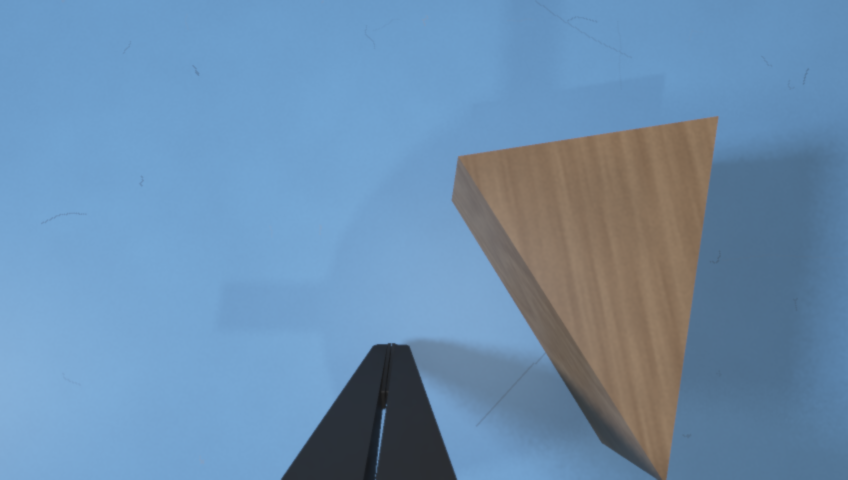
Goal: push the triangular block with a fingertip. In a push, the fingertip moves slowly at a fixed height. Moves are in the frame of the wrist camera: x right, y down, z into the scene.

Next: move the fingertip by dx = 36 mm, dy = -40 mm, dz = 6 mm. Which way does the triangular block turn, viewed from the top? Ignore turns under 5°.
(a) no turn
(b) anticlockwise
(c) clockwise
c

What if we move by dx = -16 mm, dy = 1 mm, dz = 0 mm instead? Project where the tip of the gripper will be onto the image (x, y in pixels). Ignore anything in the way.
(329, 354)
